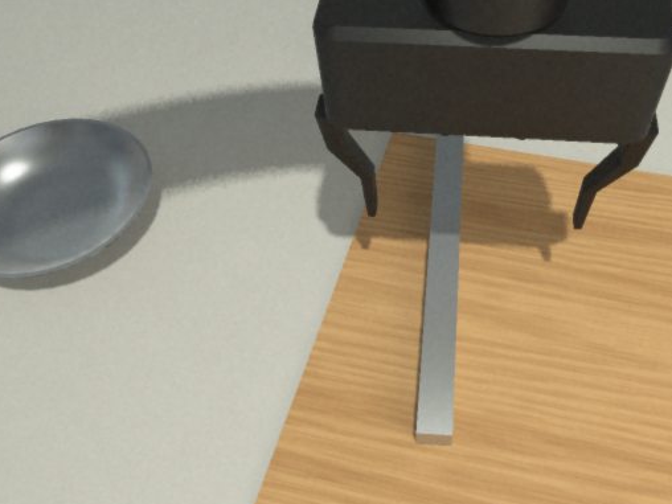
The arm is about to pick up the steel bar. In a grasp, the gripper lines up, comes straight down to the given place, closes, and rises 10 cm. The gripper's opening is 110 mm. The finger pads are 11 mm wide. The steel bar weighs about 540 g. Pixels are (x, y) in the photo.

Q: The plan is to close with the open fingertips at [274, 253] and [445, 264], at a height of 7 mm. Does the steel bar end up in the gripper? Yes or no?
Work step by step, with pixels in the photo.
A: Way in: a finger hits the steel bar at [451, 264].
Answer: No
